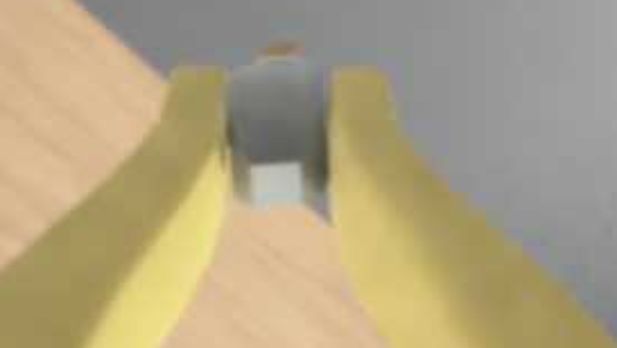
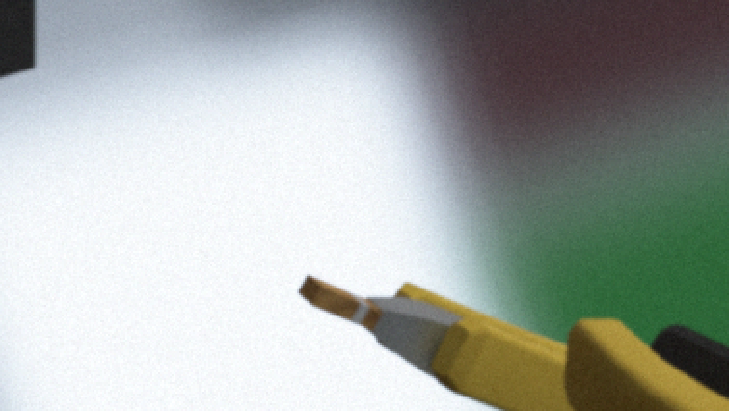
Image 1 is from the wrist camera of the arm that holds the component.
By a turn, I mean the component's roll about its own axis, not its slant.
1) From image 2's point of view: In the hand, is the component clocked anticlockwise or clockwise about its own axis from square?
Clockwise

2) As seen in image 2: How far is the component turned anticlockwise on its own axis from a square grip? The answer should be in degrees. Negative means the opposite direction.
-5
